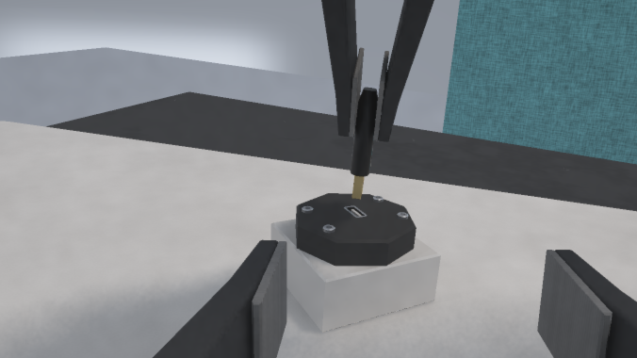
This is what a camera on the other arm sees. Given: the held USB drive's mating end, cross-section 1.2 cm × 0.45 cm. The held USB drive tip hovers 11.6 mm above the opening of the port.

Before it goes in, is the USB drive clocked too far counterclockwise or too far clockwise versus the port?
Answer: clockwise

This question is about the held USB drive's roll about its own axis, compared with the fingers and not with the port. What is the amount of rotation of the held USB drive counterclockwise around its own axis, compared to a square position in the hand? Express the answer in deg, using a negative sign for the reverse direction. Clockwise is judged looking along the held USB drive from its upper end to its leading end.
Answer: 0

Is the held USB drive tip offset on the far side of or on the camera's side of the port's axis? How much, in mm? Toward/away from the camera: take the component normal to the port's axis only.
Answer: 6 mm to the camera's side

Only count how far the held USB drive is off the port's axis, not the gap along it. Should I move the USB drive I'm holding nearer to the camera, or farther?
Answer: I should move it farther.

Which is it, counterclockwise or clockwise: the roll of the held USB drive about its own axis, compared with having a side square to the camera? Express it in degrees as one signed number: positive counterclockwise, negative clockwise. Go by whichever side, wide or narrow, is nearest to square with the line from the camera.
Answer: -2

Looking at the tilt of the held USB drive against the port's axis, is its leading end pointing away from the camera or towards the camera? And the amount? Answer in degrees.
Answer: 2° towards

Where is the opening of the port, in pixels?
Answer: (355, 211)

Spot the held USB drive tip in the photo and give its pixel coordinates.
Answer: (357, 194)

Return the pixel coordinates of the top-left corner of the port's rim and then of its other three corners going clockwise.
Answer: (345, 207), (353, 206), (365, 215), (357, 216)

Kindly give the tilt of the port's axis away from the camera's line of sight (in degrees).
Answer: 67

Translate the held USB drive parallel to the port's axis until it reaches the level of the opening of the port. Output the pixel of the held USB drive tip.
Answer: (355, 216)

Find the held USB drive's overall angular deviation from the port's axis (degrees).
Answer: 3
